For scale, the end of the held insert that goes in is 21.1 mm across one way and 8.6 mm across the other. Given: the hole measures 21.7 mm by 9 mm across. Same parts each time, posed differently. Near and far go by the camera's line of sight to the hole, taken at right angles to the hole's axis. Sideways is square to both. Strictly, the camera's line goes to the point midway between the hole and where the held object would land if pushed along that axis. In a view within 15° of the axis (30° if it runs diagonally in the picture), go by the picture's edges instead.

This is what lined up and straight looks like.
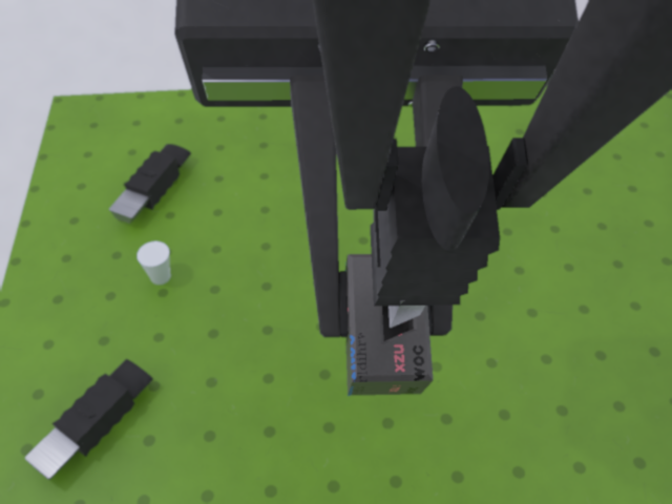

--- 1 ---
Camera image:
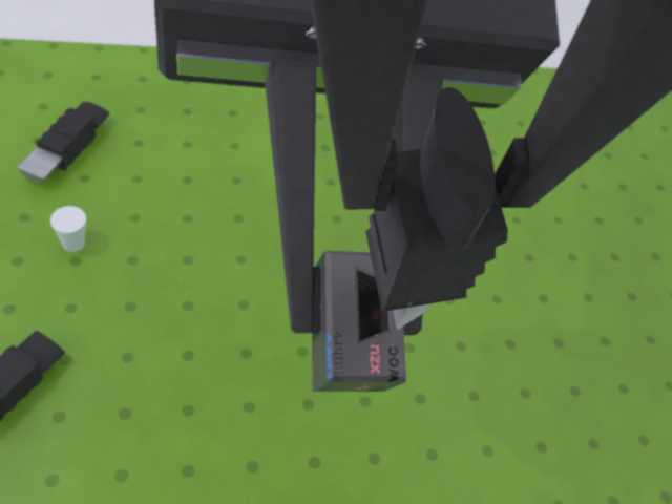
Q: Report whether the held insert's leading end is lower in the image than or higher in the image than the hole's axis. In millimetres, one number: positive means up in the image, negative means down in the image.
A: 1
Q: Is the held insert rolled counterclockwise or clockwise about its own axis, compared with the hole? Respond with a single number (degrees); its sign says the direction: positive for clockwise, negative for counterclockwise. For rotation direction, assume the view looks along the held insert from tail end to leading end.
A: -9
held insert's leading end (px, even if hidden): (403, 291)
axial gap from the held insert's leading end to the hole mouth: 13 mm

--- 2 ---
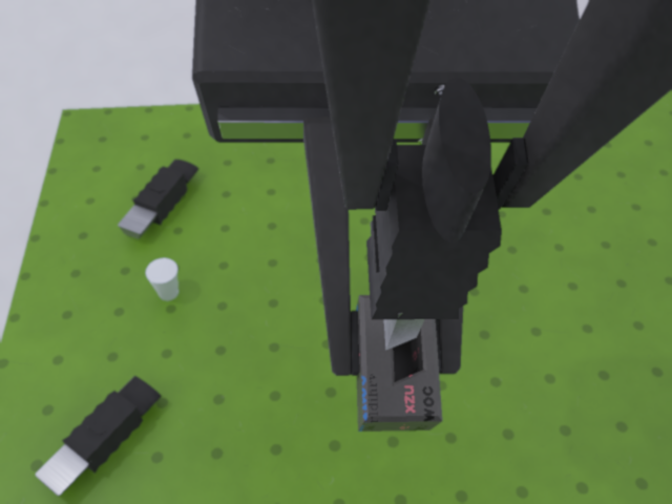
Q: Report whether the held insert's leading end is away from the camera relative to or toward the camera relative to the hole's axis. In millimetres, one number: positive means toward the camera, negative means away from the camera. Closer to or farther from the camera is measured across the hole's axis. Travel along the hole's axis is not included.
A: 0
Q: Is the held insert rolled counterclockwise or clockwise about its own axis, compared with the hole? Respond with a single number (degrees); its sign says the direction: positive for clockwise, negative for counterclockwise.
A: 0
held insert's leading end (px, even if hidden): (398, 314)
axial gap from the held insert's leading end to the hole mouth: 23 mm

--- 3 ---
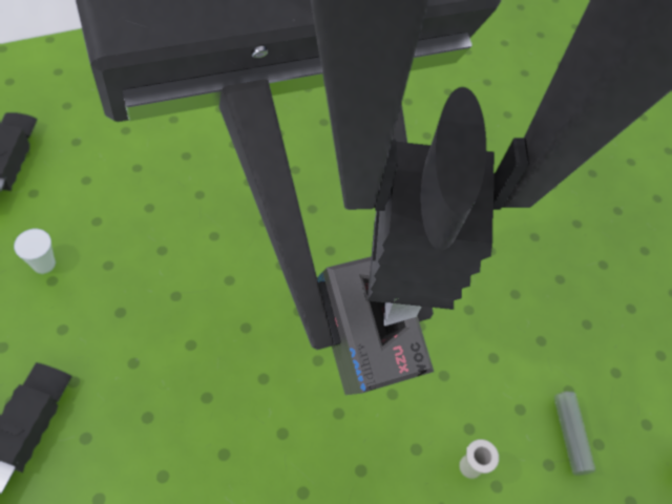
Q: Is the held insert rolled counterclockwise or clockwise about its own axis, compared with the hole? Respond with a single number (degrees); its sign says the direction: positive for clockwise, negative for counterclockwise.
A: 23
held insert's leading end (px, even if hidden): (401, 291)
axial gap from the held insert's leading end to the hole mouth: 18 mm

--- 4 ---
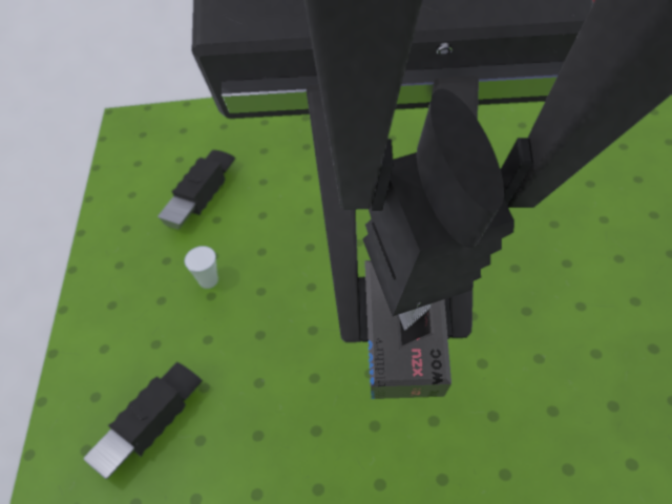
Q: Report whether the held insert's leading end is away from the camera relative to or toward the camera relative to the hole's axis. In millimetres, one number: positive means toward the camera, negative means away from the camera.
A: 0
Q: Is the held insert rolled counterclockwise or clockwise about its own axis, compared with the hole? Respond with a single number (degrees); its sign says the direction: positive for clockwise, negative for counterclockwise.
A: -18
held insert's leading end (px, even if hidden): (404, 291)
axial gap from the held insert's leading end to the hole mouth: 15 mm

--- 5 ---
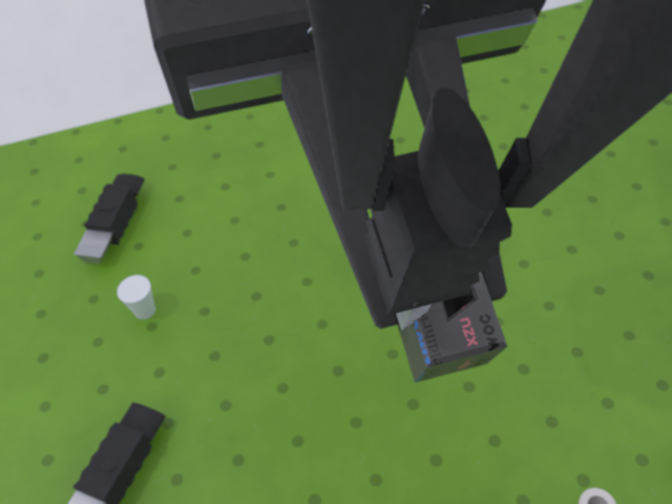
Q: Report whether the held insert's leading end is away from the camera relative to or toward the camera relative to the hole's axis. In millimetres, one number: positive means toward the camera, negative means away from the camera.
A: 11
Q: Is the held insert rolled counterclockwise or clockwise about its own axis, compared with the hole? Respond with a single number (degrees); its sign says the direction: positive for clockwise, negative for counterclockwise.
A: -1
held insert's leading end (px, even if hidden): (404, 292)
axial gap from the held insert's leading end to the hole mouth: 1 mm

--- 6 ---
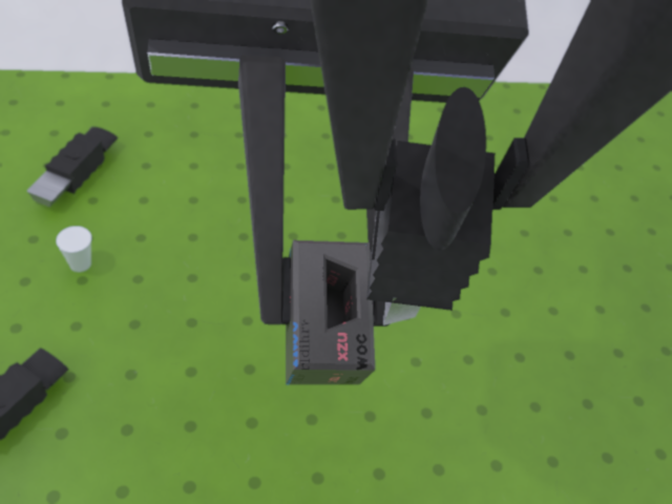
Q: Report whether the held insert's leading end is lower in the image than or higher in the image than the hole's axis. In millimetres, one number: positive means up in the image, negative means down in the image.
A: -3
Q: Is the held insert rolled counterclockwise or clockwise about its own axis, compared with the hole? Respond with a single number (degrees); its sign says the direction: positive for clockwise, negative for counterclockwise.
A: 9
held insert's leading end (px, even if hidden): (401, 291)
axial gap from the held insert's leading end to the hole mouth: 12 mm

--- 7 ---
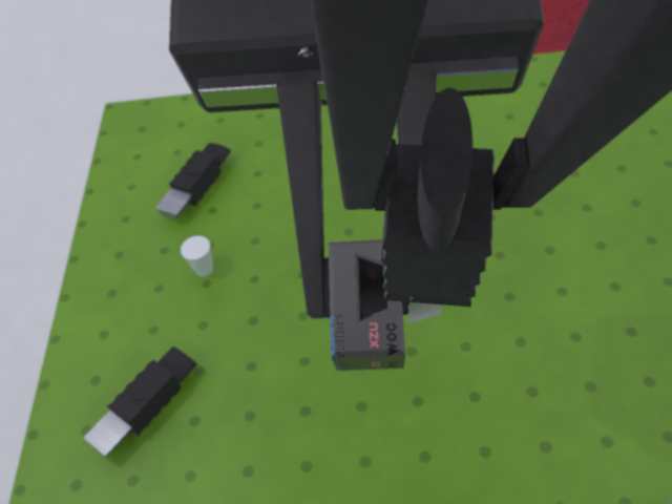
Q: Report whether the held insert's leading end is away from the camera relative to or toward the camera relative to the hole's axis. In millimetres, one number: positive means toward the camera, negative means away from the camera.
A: 9
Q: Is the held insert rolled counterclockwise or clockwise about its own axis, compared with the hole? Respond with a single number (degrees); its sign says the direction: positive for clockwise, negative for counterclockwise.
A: 7
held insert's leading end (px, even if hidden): (425, 289)
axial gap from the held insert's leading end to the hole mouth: 29 mm
